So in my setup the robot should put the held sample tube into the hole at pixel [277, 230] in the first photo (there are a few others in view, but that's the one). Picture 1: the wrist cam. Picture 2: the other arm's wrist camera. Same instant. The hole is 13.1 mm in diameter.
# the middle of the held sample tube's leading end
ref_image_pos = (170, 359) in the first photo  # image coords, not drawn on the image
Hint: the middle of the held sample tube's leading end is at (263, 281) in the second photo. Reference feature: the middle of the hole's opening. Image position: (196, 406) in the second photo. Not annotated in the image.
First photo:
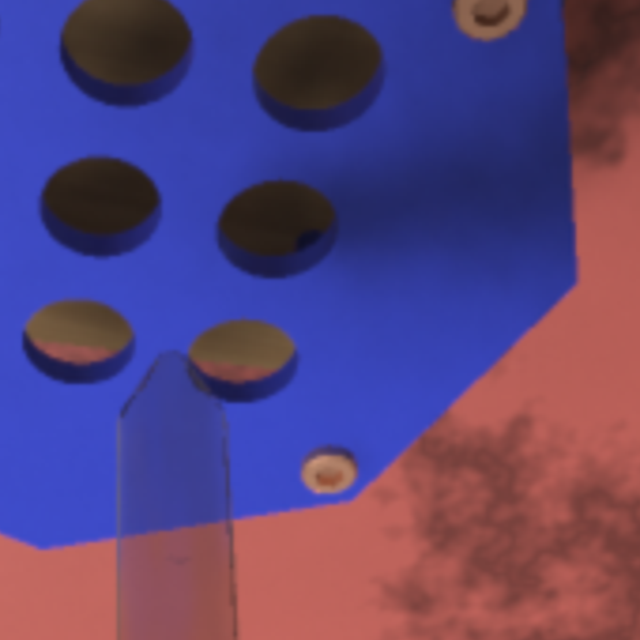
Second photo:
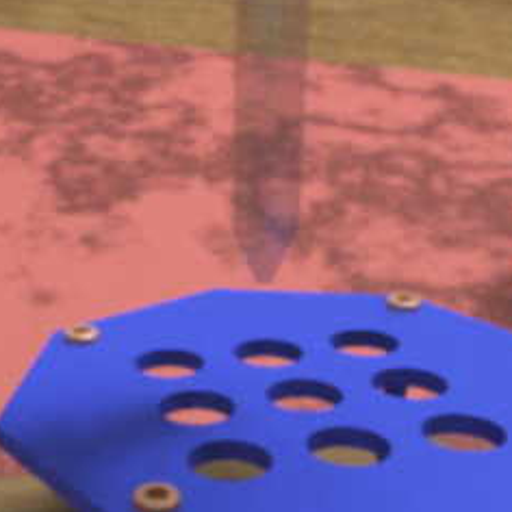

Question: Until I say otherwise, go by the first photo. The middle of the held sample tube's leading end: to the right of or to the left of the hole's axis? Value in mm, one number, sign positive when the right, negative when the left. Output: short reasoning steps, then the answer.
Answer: Tip at (170, 359), hole at (277, 230)
Gap along the axis ≈ 20.9 mm
Pushed straight in, it lands at (170, 225)
Its miss has a component of 106.4 px to the left
Scale that way ≈ 9.36 px/mm
Offset = 106.4 / 9.36 = 11.4 mm
=> -11.4
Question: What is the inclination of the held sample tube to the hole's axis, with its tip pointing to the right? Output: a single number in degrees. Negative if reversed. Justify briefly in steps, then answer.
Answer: Tip at (170, 359)
30 mm back along its center line: (176, 584)
If it were straight, that would be at (169, 590)
The difference has a component of 7.1 px to the right
At about 11.24 px/mm, that's 7.1 / 11.24 = 0.6 mm
Its rear end leans asin(0.6 / 30) = 1° that way, so its tip points to the left
=> -1
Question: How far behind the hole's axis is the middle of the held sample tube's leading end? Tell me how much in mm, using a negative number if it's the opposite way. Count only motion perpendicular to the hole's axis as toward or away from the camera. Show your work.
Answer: The first photo: tip at (170, 359), hole at (277, 230)
The second photo: tip at (263, 281), hole at (196, 406)
Let g be the gap along the axis, d the offset away from the first photo's camera, and s the offset to the right in the first photo
s ≈ -11.4 mm
In the first photo it looks 11.6 mm out along the axis: 0.62 g + 0.78 d + 0.04 s = 11.6
In the second photo it looks 20.6 mm out along the axis: 0.9 g + 0.39 d - 0.2 s = 20.6
Solving: g = 20.8 mm, d = -1.1 mm
=> -1.1
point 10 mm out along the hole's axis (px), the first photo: (280, 292)
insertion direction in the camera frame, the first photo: [0.02, -0.80, 0.60]
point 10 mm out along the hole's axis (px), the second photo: (197, 351)
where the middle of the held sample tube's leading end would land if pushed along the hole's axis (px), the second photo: (259, 396)
